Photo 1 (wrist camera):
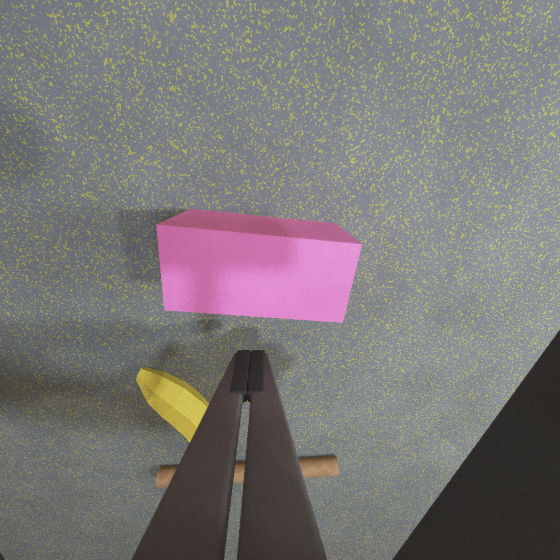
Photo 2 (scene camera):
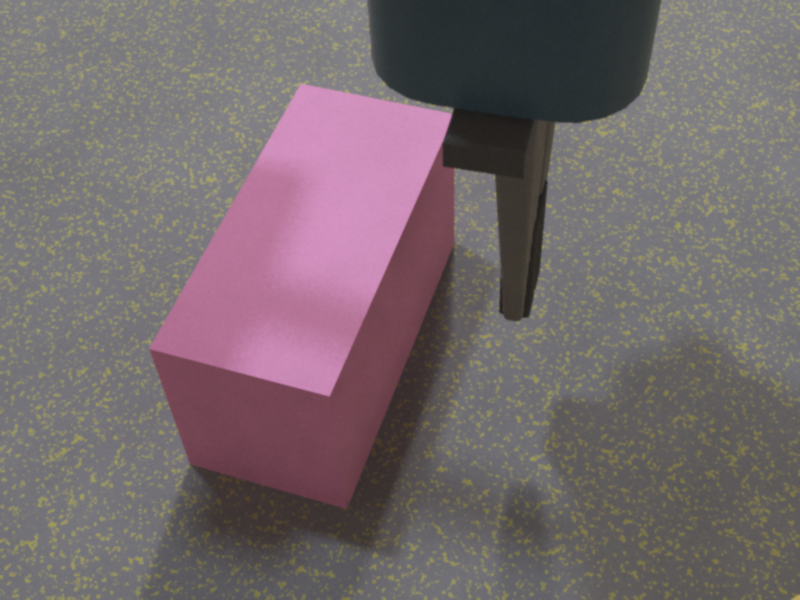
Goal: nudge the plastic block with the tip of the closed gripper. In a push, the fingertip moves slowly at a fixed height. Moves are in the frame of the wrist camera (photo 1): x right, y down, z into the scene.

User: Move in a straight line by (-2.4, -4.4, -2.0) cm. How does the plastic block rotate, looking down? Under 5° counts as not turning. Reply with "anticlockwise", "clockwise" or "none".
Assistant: clockwise
